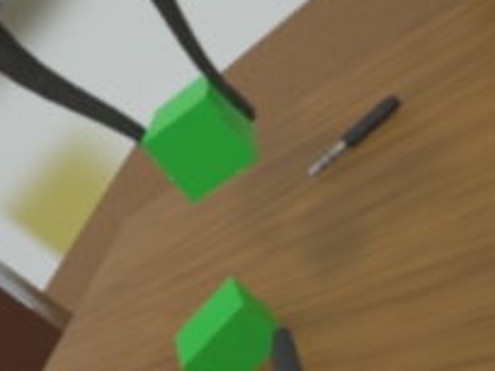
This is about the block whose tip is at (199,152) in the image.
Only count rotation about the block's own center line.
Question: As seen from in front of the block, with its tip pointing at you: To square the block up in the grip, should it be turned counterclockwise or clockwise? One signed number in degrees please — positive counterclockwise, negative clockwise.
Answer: 8
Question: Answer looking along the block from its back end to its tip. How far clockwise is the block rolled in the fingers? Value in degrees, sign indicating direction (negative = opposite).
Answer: -8
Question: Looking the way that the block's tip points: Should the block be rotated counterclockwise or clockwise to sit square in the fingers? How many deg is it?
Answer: clockwise, 8°
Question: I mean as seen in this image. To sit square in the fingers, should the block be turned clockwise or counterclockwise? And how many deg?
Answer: counterclockwise, 8°
